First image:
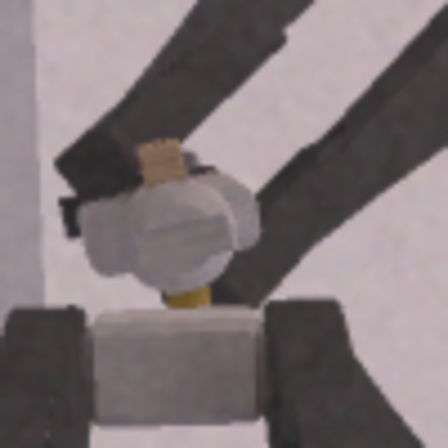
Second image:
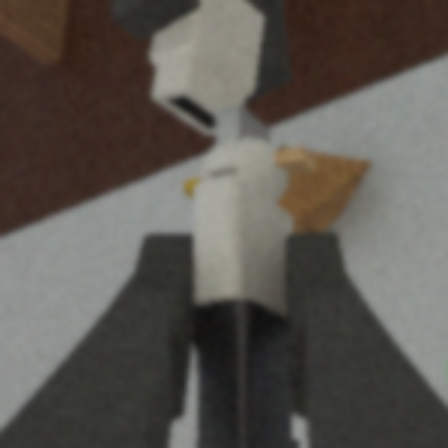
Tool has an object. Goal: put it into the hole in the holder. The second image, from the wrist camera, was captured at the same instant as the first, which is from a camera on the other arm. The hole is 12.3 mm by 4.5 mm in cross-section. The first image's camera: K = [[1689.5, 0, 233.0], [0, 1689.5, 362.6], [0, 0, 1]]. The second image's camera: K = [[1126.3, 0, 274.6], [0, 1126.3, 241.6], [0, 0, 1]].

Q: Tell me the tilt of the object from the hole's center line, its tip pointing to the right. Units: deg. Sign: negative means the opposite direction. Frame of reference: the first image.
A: 6
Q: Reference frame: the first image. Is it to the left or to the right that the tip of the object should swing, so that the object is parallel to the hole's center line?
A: left
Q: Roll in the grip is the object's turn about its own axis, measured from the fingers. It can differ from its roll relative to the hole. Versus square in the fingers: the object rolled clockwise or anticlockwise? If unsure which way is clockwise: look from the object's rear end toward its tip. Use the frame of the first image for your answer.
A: anticlockwise
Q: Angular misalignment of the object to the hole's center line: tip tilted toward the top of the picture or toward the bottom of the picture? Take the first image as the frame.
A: down
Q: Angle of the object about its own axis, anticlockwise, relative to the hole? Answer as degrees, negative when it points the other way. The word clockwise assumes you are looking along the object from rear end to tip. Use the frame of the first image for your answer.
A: -10
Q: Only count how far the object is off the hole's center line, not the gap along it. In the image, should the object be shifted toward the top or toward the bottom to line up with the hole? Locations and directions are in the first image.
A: Toward the bottom
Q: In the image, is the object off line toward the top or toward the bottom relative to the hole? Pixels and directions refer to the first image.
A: Toward the top
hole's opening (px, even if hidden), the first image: (177, 350)
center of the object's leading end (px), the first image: (183, 244)
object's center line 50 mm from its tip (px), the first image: (151, 203)
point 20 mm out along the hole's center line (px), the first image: (179, 334)
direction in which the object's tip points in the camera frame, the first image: [0.12, 0.19, -0.97]
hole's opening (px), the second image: (197, 112)
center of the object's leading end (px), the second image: (244, 119)
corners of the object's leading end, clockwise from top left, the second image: (218, 108), (238, 104), (269, 129), (249, 134)
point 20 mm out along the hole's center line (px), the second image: (180, 217)
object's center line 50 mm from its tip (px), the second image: (245, 416)
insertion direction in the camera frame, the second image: [0.11, -0.93, 0.36]
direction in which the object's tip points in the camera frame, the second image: [-0.01, -0.94, 0.33]
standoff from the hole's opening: 4 mm
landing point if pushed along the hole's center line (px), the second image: (247, 96)
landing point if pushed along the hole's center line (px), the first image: (183, 246)
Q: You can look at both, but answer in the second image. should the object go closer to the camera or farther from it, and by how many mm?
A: farther from the camera, 9 mm
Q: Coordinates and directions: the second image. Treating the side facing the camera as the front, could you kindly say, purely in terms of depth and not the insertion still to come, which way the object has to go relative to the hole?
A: Toward the back
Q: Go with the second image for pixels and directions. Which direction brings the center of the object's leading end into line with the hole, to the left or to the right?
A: left
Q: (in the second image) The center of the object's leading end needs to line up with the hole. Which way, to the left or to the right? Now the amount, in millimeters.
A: left, 8 mm
